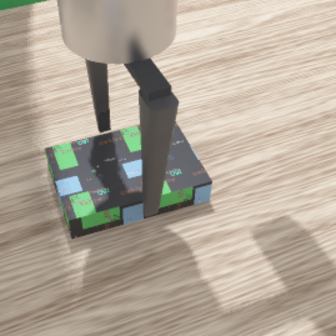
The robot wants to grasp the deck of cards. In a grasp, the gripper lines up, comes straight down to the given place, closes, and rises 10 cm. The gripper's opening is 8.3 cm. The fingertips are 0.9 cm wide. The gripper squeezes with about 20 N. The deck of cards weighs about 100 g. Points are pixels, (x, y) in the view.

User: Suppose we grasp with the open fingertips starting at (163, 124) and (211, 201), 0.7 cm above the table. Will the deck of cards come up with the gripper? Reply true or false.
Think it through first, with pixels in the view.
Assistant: Way in: clear.
The fingers overlap it by 1.2 cm from their tips.
Width at the pads: 6.8 cm
Once gripped, the pads press on it head-on.
Weight: about 100 g
Center of mass: (126, 173), 4.6 cm horizontally from the middle of where it's gripped
The pads can hold that.
Answer: true
